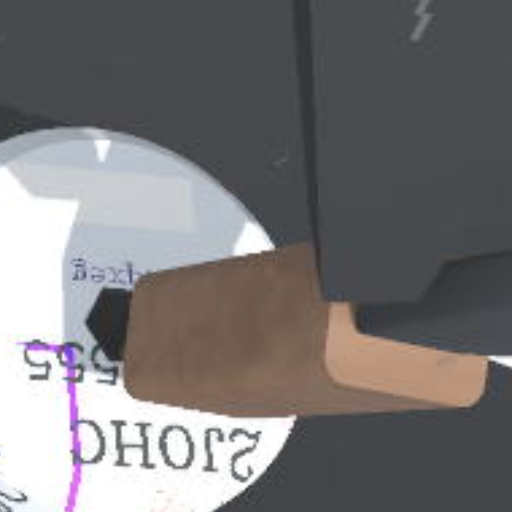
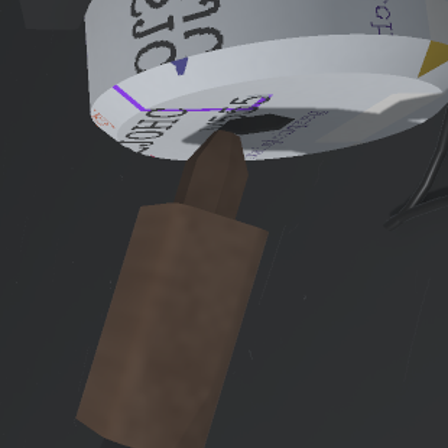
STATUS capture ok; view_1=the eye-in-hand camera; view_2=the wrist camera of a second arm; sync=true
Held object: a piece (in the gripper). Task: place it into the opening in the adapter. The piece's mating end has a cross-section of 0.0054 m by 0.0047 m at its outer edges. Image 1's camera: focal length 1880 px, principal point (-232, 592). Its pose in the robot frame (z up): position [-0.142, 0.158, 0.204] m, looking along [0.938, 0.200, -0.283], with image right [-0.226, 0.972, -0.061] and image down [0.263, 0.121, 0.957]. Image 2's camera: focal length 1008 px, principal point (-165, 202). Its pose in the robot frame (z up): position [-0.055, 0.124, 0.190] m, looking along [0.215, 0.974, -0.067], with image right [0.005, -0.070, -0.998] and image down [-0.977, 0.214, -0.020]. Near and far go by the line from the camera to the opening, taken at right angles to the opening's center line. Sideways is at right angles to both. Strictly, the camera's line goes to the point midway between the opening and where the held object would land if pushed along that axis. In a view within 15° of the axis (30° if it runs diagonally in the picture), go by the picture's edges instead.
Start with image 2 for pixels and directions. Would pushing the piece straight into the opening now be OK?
No. Swing the piece's back end 20° right, pivoting on its tip. Twist it 3° counterclockwise, as seen from its back end. Shift the piece 2.4 mm right and 1.1 mm to the far side. Then push it straight in.
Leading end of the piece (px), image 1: (133, 355)
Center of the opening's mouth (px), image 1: (127, 325)
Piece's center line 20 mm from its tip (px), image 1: (318, 332)
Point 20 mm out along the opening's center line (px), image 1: (261, 191)
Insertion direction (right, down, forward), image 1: [-0.23, 0.27, 0.94]
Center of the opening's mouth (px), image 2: (255, 124)
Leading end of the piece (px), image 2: (227, 133)
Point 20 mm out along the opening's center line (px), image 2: (277, 353)
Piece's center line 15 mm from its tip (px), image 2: (177, 296)
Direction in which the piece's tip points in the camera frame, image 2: [0.30, -0.95, 0.04]
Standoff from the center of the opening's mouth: 0.9 mm
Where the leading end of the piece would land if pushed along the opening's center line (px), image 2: (226, 124)
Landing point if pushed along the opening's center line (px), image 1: (128, 359)
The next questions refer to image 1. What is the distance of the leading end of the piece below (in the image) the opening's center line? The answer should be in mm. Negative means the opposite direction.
+1.8
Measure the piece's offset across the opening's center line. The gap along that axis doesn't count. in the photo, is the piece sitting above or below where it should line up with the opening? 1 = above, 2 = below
2
